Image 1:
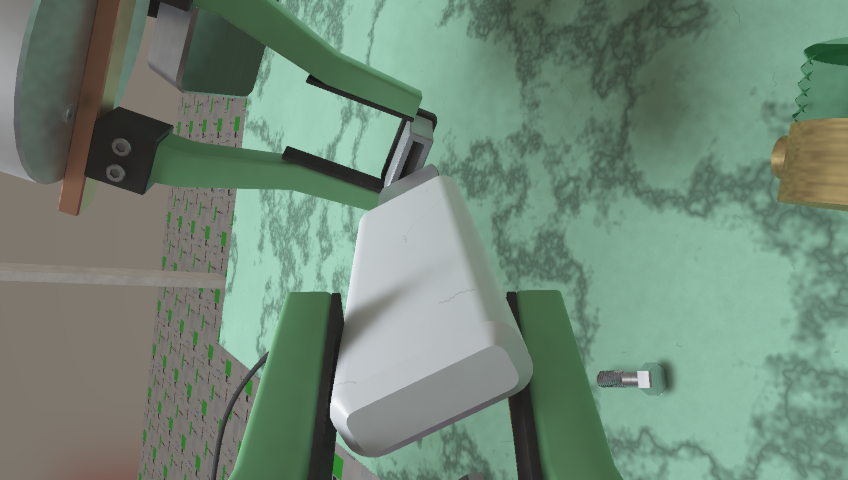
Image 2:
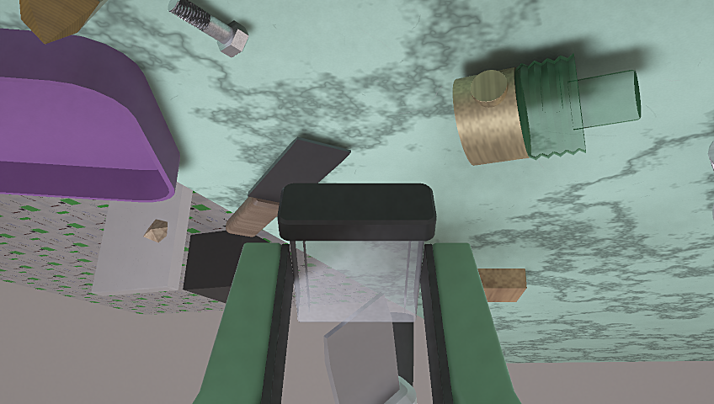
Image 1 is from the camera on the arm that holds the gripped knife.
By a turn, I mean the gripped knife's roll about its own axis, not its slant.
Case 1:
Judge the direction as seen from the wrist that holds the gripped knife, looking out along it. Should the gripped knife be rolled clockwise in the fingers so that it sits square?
Yes
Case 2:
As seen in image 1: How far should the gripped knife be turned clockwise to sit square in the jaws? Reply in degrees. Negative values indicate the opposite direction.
27
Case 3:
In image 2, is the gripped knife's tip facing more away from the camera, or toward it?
Toward
